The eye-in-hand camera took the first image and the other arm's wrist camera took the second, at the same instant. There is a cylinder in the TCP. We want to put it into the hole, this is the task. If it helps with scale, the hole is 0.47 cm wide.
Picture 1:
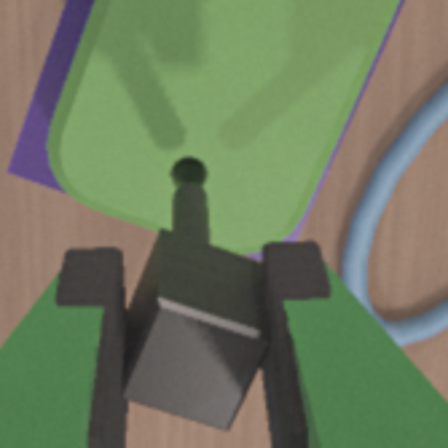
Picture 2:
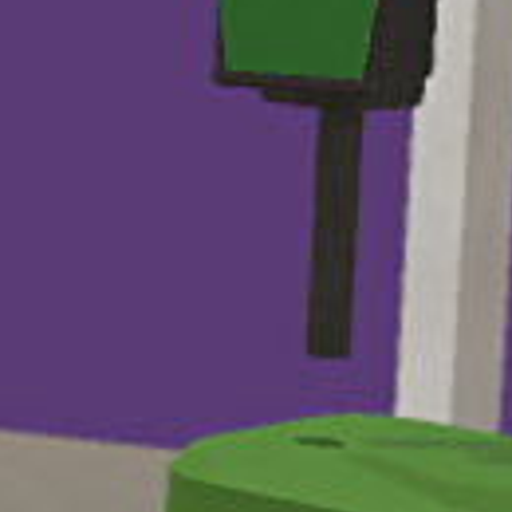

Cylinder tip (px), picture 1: (190, 199)
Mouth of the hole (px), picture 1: (189, 174)
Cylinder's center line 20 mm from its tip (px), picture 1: (192, 273)
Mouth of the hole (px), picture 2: (323, 441)
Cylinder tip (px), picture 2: (327, 355)
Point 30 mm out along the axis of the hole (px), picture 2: (341, 122)
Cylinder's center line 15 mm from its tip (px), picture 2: (336, 195)
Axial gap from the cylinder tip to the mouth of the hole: 8 mm
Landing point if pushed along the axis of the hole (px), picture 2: (322, 441)
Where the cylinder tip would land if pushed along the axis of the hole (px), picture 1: (189, 174)
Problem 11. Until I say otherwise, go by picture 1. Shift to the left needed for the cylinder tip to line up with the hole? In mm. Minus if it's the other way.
0
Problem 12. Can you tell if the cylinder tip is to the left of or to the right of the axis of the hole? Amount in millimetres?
0 mm
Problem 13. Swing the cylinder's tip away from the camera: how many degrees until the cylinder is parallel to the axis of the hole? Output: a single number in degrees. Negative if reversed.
0
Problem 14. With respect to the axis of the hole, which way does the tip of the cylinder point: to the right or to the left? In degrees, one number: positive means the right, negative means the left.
0
